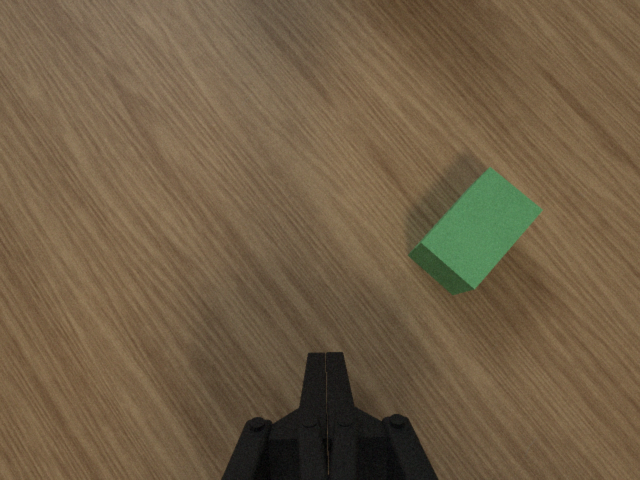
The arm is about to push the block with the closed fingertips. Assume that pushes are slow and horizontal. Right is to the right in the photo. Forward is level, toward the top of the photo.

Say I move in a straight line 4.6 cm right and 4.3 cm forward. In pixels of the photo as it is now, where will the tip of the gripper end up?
[439, 264]

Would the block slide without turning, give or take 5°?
Yes

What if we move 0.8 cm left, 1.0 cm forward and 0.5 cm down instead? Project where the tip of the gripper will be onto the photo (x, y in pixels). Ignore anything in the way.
[307, 347]
